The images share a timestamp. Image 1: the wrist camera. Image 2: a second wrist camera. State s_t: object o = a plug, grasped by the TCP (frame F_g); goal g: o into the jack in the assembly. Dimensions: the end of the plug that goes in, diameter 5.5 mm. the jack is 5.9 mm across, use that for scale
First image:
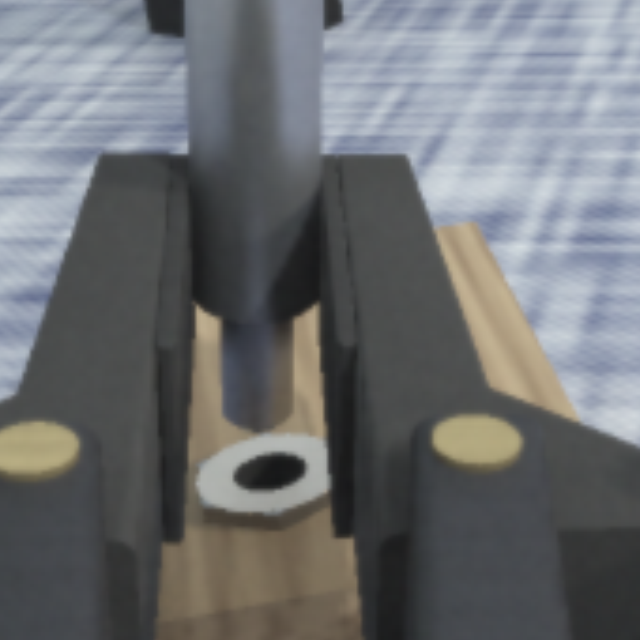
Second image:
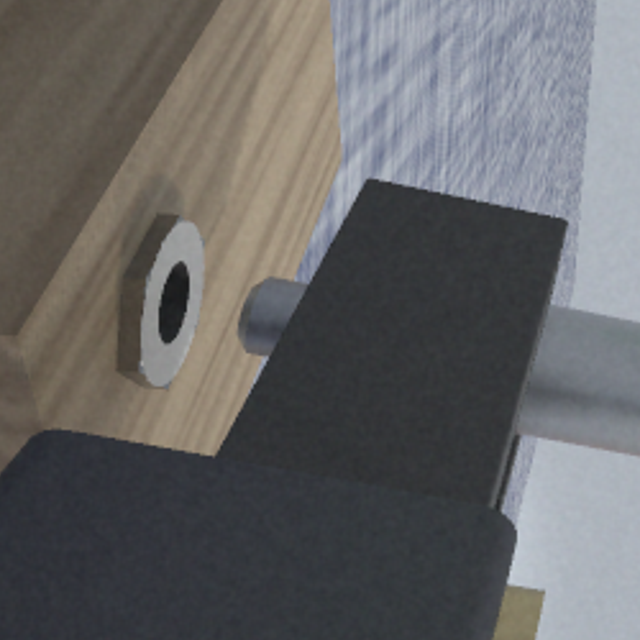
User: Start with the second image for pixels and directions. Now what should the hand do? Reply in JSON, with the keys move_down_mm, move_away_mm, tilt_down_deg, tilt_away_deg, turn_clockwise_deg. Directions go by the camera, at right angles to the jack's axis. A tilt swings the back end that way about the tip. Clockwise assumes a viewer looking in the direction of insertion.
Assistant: {"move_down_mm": -0.4, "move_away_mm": 0.8, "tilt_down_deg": -8, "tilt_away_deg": -3, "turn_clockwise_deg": 0}

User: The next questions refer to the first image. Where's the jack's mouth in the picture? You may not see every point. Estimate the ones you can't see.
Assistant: [270, 472]

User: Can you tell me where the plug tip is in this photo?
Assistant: [257, 418]

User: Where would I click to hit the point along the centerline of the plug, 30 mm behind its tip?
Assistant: [254, 49]

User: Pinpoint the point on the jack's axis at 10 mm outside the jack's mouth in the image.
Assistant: [252, 361]

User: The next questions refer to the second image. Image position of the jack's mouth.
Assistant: [173, 302]

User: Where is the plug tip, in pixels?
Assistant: [247, 312]

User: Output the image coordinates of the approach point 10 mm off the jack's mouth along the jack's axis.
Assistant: [317, 311]

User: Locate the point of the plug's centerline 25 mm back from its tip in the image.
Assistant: [591, 379]

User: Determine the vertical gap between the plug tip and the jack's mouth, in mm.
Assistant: 5.4 mm

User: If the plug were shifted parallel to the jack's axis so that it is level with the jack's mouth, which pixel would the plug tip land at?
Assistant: [169, 307]

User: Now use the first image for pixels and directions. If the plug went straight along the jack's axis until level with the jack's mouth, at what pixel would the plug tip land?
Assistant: [267, 477]

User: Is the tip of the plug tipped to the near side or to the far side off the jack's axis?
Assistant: Far side
